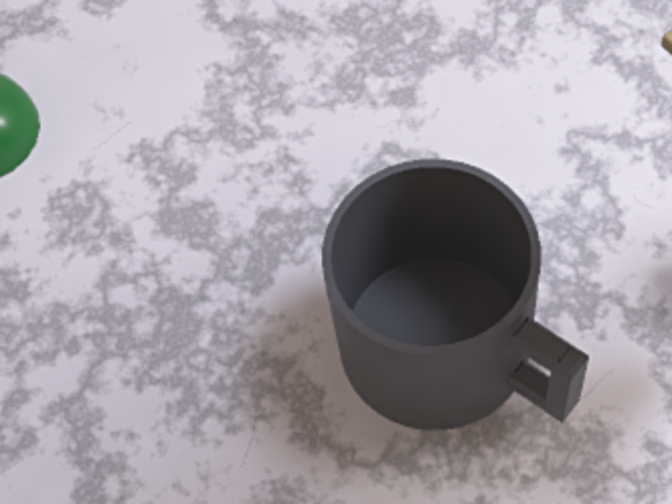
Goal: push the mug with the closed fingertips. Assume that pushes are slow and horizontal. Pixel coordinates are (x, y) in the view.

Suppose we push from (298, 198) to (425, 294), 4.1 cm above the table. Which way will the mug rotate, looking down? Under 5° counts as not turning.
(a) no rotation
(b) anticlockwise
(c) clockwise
a
